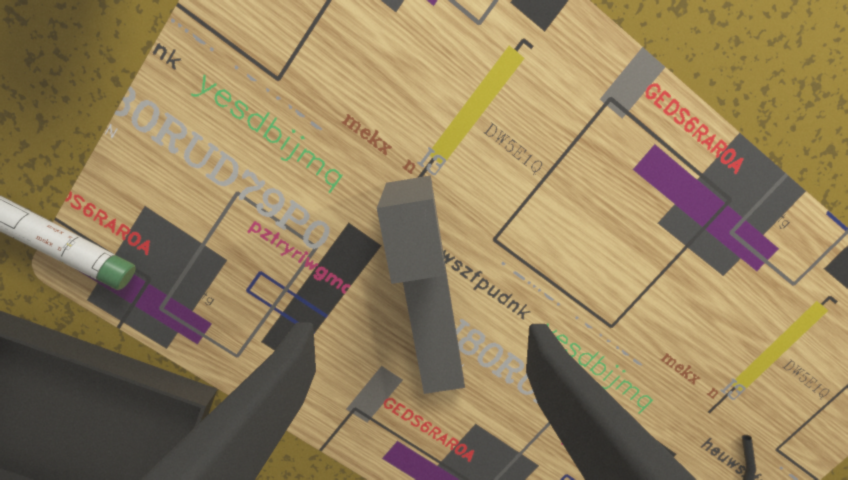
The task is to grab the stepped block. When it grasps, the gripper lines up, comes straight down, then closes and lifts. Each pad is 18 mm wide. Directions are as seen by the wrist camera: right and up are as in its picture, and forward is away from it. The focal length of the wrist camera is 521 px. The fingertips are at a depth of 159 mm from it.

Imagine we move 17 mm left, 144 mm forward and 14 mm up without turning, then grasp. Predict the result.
A finger catches its edge, and pushes it aside.

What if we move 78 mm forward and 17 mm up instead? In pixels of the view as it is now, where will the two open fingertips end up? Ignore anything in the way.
(350, 274) and (493, 275)

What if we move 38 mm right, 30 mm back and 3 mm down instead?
(444, 386) and (704, 388)

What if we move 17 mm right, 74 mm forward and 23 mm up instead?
(388, 263) and (533, 263)

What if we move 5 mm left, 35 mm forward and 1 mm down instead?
(319, 332) and (494, 333)

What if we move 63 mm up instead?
(314, 143) and (527, 144)

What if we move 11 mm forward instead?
(321, 342) and (520, 342)

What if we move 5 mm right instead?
(332, 348) and (545, 349)

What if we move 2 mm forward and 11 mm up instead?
(316, 313) and (525, 314)
